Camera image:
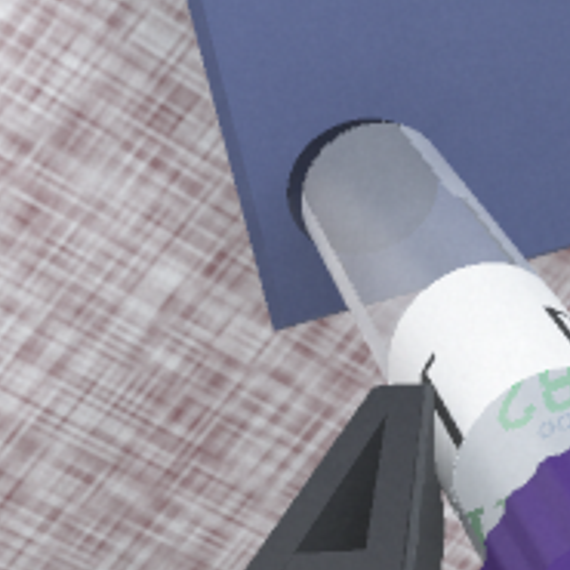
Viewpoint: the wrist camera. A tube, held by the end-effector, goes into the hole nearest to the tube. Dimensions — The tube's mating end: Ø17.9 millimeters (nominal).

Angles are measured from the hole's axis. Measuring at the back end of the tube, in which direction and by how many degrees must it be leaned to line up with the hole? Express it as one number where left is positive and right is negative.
+8°

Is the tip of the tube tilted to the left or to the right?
The tip is tilted to the left.

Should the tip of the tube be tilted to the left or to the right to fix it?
The tip should be tilted to the right.

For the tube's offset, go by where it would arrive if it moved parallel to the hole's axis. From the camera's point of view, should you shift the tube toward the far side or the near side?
The far side

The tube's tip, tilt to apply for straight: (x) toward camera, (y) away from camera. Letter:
x

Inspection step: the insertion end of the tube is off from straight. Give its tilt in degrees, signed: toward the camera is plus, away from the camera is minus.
-5°

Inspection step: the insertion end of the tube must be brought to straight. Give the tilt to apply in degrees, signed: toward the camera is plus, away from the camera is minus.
5°

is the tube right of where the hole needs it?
yes

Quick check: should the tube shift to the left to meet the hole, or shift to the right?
It should shift to the left.
